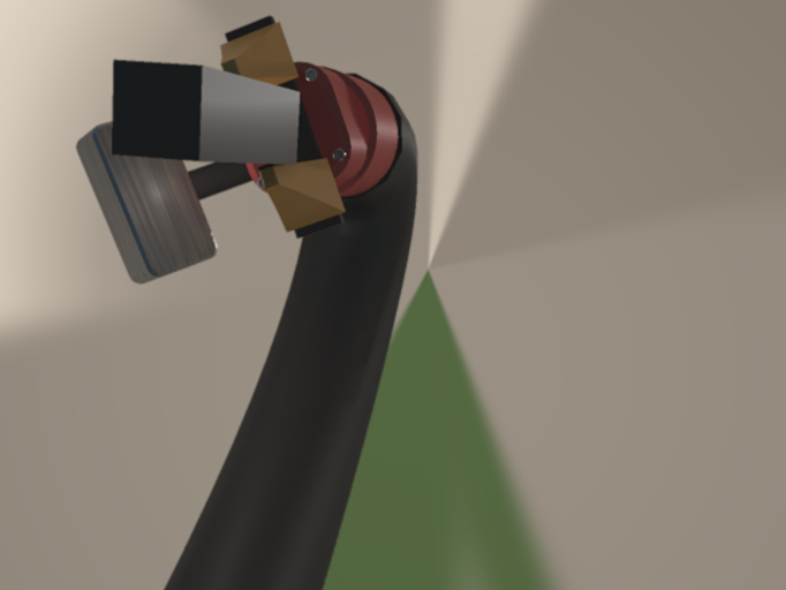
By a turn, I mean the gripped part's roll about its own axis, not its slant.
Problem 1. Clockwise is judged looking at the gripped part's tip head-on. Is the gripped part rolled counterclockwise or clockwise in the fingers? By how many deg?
clockwise, 23 degrees
